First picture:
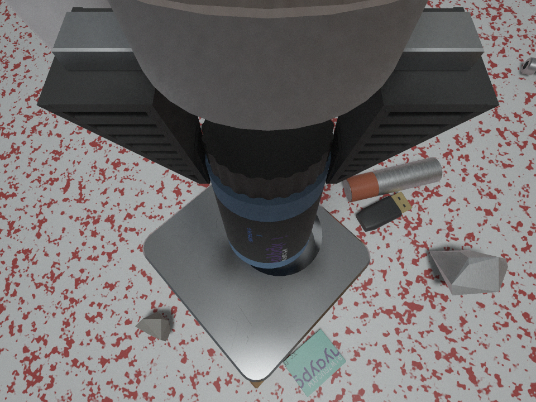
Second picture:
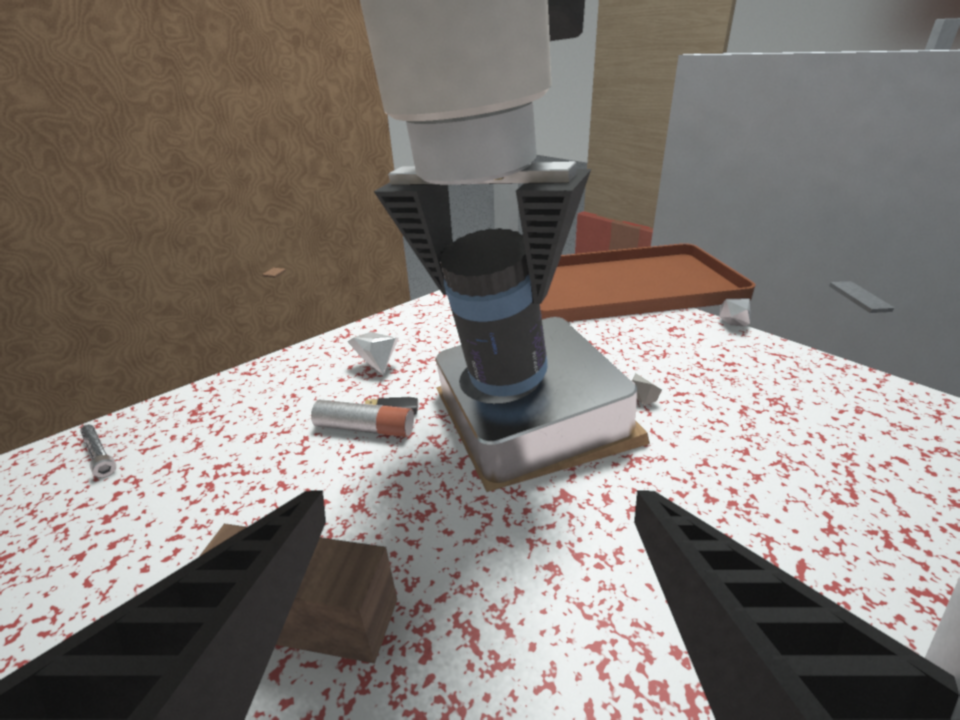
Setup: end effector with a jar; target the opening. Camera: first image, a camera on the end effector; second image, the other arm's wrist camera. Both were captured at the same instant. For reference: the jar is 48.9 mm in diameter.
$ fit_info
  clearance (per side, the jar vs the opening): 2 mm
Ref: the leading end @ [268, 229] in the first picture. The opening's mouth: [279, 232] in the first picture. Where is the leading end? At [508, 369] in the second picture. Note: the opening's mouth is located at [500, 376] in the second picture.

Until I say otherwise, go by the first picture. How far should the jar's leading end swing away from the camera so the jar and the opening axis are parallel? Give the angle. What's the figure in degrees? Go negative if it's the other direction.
8
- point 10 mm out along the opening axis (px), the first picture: [279, 227]
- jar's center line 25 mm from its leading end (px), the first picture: [268, 208]
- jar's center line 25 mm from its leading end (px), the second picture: [502, 339]
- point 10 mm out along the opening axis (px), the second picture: [498, 363]
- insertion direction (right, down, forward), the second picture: [0.13, 0.82, 0.56]
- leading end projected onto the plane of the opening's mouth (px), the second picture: [509, 377]
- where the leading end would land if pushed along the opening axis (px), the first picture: [268, 232]

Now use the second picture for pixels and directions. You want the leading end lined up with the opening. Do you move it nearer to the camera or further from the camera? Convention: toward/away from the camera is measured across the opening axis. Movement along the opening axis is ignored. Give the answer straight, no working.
further

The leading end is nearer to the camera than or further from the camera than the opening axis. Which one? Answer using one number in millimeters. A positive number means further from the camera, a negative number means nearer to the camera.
-3
